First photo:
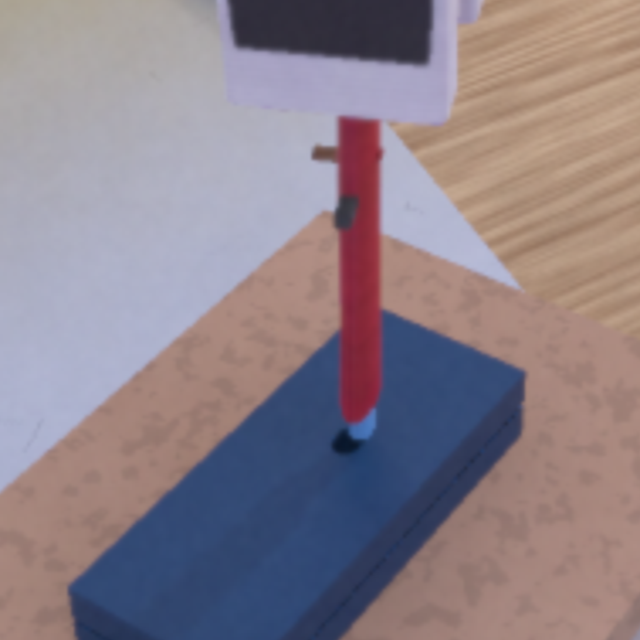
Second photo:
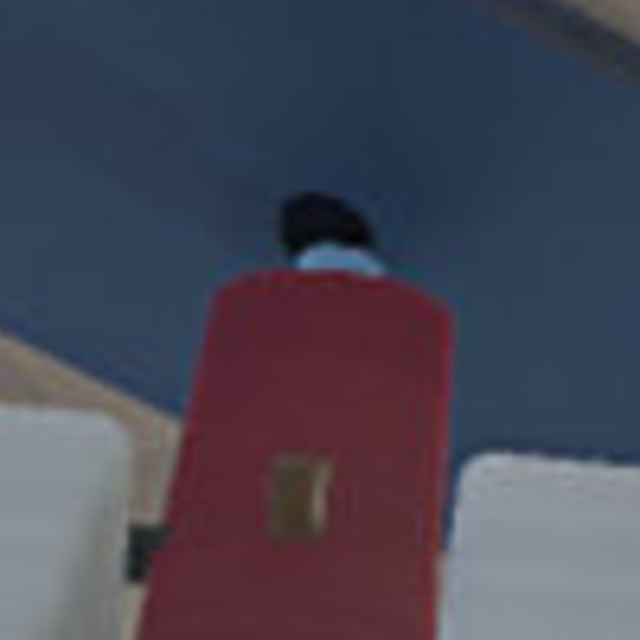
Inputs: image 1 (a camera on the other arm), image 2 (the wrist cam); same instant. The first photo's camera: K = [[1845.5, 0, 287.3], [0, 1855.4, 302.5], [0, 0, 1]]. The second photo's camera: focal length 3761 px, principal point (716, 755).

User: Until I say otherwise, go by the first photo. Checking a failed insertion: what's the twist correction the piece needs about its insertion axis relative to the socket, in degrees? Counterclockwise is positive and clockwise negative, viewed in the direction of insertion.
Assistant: -22°
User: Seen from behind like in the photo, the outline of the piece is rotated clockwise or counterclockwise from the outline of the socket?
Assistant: counterclockwise
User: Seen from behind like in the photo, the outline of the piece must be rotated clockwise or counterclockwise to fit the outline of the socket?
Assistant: clockwise
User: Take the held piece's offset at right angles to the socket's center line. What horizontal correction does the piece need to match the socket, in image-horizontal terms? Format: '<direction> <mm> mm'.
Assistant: left 2.0 mm
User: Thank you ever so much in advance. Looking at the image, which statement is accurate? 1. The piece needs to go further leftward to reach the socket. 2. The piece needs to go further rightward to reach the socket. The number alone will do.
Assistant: 1
